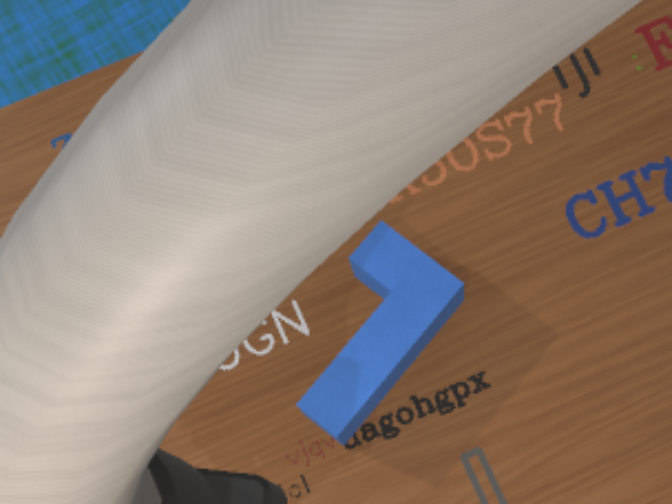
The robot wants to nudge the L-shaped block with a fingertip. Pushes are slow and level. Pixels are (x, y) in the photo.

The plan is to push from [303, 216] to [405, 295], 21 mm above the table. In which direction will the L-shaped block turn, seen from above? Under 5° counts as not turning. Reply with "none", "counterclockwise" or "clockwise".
clockwise
